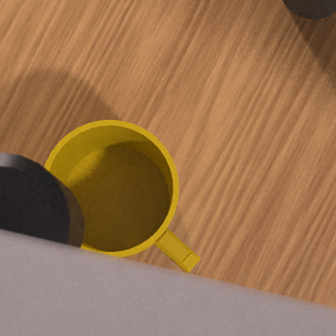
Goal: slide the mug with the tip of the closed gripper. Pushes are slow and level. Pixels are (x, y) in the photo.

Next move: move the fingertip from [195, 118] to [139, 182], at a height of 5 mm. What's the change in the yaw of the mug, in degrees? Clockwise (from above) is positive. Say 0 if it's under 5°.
0
